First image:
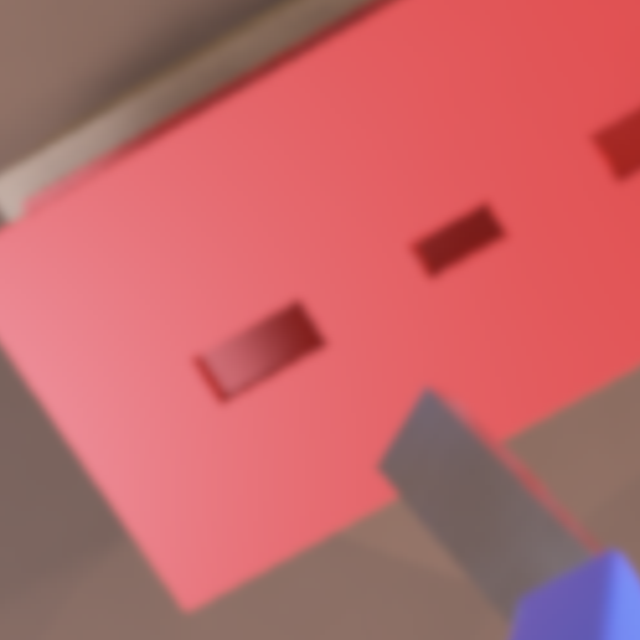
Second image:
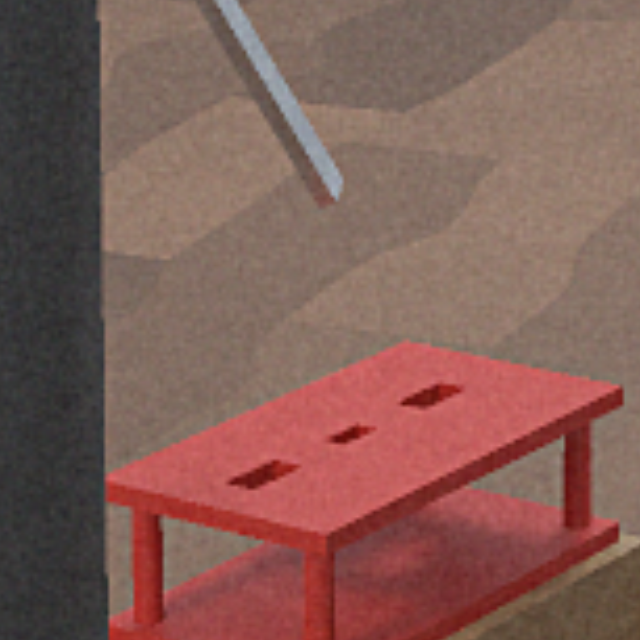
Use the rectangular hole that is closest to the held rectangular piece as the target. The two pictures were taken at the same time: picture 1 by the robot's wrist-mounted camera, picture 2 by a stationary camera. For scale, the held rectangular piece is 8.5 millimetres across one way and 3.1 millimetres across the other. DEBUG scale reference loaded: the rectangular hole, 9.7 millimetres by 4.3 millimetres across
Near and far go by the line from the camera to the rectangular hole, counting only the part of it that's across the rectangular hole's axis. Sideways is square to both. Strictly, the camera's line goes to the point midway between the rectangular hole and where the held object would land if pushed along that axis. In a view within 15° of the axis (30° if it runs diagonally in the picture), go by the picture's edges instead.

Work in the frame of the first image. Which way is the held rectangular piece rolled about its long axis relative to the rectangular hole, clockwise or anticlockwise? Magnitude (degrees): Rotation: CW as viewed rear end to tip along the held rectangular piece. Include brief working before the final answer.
Across its tip, its midline runs from [387, 473] to [439, 389]
Matched to the rectangular hole, that would run from [373, 462] to [453, 401]
So it's rolled about 25° anticlockwise
=> 25° anticlockwise
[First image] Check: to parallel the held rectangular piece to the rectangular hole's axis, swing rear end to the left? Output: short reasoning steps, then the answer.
Tip at [413, 431]
20 mm back along its center line: [509, 535]
If it were straight, that would be at [382, 521]
The difference has a component of 125.6 px to the right
At about 12.87 px/mm, that's 125.6 / 12.87 = 9.8 mm
Its rear end leans asin(9.8 / 20) = 29° that way, so its tip points to the left
=> yes
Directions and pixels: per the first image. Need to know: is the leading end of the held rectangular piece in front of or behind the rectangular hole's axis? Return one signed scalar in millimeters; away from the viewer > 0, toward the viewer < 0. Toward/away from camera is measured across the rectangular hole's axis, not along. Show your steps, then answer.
The first image: tip at [413, 431], rectangular hole at [457, 241]
The second image: tip at [331, 194], rectangular hole at [350, 434]
Let g be the gap along the axis, d the offset away from the first image's camera, and s the offset to the right in the first image
s ≈ 2.4 mm
In the first image it looks 16.6 mm out along the axis: 0.28 g + 0.96 d - 0.02 s = 16.6
In the second image it looks 39.4 mm out along the axis: 0.95 g + 0.33 d - 0.02 s = 39.4
Solving: g = 39.5 mm, d = 5.8 mm
=> +5.8
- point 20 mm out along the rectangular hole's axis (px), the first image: [436, 296]
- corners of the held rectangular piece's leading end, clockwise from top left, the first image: [426, 383], [453, 396], [401, 479], [373, 467]
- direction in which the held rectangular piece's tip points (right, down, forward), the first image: [-0.49, -0.33, 0.81]
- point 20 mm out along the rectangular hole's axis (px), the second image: [349, 319]
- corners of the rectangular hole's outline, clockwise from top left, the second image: [323, 439], [356, 424], [377, 428], [344, 444]
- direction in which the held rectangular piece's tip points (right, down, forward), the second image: [0.47, 0.76, 0.44]
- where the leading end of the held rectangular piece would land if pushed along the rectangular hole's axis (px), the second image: [333, 423]
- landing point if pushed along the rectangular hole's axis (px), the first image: [459, 300]
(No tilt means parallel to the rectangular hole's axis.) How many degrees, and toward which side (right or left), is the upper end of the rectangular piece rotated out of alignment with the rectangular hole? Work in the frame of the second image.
29° to the left
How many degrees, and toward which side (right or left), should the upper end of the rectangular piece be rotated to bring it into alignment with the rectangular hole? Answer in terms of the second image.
29° to the right
